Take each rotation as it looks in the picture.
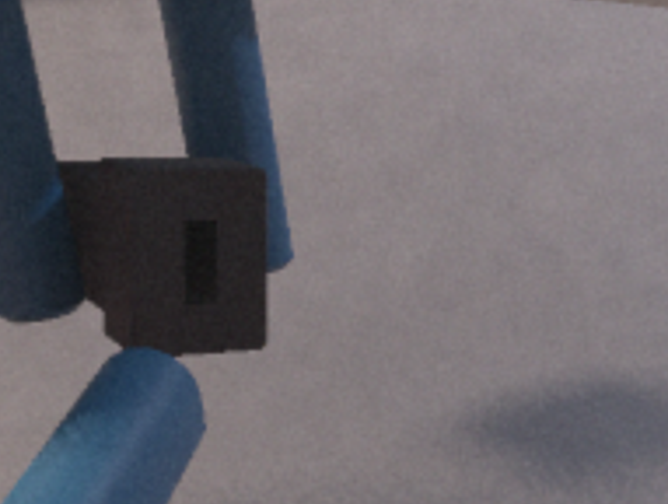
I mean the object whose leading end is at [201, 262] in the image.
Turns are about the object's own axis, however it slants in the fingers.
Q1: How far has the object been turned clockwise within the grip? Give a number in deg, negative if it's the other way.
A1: 10

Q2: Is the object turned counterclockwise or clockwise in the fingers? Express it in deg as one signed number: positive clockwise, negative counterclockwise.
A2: 10
